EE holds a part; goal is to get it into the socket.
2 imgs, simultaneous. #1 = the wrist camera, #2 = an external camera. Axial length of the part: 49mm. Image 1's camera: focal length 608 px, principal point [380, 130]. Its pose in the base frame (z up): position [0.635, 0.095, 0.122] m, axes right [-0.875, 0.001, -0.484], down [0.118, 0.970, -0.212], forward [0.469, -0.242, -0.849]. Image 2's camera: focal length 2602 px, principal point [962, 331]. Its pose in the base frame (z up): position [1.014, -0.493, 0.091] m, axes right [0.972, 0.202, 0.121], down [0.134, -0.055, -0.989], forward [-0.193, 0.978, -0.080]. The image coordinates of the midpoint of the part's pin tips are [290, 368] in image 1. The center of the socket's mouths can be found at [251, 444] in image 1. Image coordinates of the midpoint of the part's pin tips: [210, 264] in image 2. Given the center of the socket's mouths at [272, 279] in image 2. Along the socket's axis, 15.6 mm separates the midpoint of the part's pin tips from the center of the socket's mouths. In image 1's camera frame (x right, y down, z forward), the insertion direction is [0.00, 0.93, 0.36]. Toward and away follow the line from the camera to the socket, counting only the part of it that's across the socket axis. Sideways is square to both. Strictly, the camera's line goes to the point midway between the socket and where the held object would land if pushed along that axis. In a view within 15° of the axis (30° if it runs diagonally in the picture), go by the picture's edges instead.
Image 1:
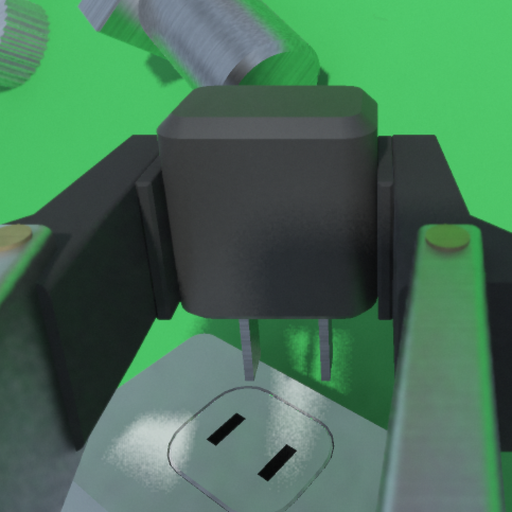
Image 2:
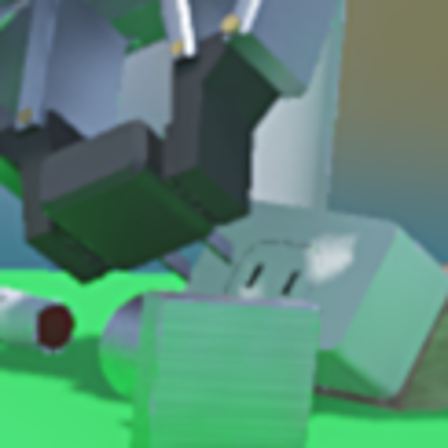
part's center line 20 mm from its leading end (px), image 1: [283, 269]
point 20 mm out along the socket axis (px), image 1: [242, 355]
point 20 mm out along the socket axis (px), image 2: [225, 239]
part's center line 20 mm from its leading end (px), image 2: [161, 223]
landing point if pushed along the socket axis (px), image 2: [247, 295]
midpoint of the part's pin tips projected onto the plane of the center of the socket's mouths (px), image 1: [295, 437]
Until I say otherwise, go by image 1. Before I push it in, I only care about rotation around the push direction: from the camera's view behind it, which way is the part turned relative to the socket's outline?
Counterclockwise
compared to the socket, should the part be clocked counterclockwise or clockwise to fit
clockwise
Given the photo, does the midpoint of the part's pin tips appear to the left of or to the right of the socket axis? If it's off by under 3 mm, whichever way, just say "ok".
right
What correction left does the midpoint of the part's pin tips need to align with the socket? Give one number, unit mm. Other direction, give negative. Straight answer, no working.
7.8
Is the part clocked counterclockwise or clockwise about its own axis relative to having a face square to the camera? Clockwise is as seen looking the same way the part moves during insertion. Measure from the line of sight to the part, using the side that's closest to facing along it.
clockwise
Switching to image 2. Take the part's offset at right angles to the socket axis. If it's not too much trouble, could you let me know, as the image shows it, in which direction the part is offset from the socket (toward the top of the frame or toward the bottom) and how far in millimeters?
Toward the bottom of the frame, 7.2 mm
